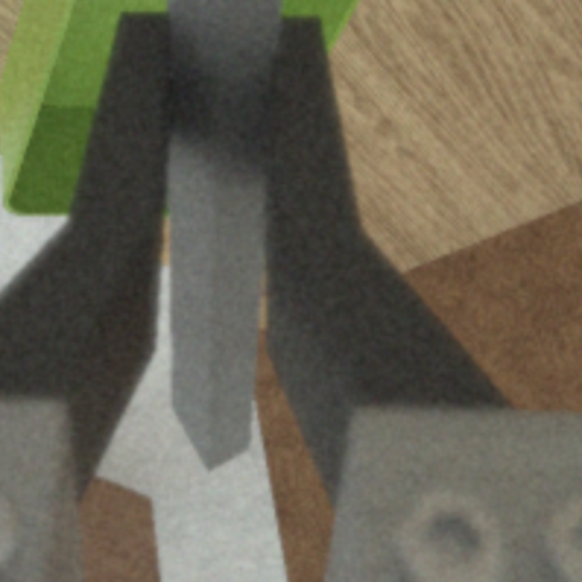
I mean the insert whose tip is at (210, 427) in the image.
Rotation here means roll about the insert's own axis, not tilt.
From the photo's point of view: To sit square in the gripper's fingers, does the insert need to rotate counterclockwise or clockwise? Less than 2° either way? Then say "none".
Clockwise
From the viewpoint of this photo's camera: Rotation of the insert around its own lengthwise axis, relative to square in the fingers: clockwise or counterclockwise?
Counterclockwise
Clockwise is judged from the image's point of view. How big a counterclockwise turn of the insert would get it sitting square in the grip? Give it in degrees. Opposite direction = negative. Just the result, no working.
-31
